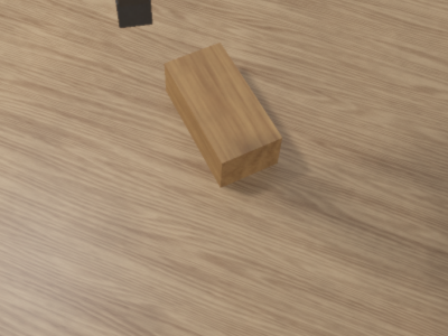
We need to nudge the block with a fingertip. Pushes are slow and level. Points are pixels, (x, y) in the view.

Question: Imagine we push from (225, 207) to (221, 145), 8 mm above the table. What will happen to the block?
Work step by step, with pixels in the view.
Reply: In the view, it goes mostly up.
The center of mass is at (220, 112). Projected to the push's height, it's at (219, 121).
The push's line passes through the center of mass.
Pushing up, through the center of mass, slides it with almost no turn.
Answer: It slides along with almost no turn.
